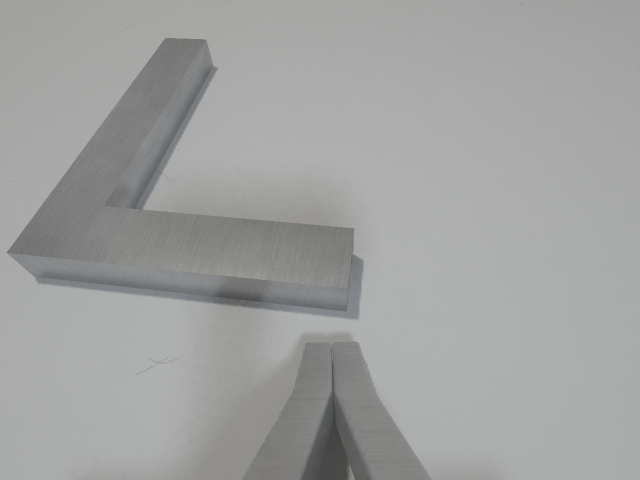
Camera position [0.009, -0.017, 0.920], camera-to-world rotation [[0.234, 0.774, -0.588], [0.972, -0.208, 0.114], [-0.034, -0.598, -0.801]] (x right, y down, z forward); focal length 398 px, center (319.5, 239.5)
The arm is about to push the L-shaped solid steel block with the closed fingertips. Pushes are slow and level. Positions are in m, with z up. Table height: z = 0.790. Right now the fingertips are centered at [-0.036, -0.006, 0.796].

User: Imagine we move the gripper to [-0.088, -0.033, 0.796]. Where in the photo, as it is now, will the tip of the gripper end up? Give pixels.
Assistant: [232, 248]

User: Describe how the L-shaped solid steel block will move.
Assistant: It slides, and turns counterclockwise by about 10° (seen from above).
